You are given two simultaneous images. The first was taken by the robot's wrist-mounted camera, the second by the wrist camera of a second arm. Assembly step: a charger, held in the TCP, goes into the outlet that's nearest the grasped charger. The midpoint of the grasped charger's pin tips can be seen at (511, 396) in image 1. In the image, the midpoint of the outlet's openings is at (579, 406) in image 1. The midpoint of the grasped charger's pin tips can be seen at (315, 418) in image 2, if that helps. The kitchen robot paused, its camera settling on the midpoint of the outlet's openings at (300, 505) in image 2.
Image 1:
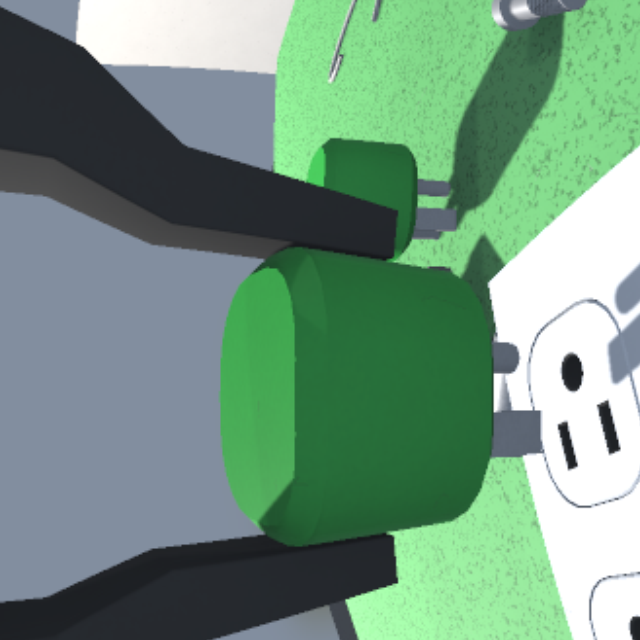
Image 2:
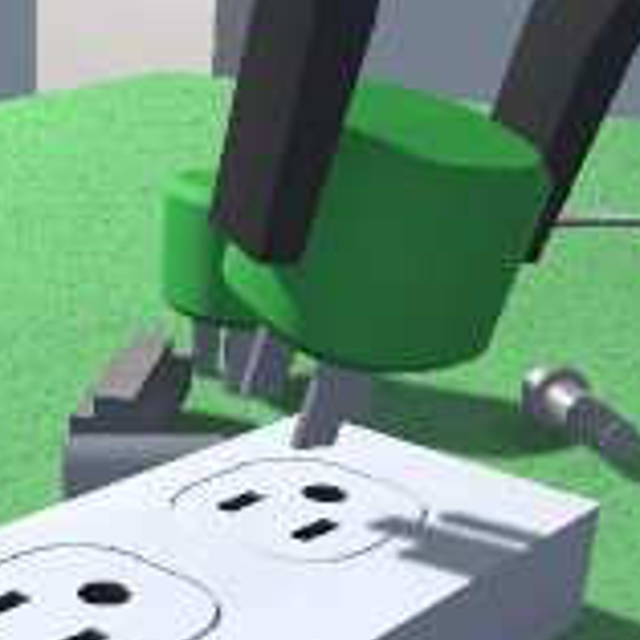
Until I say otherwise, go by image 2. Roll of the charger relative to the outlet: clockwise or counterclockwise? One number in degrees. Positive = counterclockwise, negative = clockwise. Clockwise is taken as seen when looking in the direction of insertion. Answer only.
-17
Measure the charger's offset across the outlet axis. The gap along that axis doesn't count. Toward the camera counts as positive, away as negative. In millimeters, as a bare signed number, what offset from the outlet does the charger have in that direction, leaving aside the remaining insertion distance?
-2.9
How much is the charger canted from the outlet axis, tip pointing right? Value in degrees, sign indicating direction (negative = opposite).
-12
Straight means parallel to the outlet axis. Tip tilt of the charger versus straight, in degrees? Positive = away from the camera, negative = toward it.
+8°
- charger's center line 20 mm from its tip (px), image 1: (403, 396)
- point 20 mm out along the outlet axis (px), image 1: (469, 419)
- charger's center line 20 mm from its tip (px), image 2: (360, 287)
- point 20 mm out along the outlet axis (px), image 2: (312, 367)
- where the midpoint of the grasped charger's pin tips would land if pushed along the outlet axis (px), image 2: (308, 497)
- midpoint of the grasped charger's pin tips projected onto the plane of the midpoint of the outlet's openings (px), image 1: (573, 390)
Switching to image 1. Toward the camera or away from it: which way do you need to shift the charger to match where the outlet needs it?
Toward
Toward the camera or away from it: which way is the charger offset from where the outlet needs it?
Away
